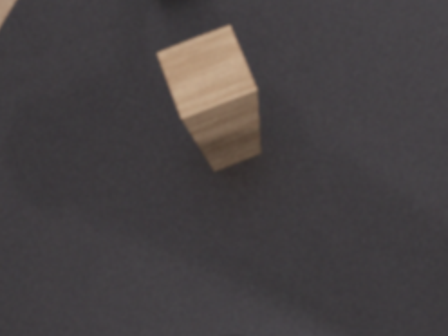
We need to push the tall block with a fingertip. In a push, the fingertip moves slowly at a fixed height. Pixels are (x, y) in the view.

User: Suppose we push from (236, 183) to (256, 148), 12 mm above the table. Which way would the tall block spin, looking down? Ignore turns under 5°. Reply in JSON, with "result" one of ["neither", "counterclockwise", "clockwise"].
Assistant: {"result": "counterclockwise"}
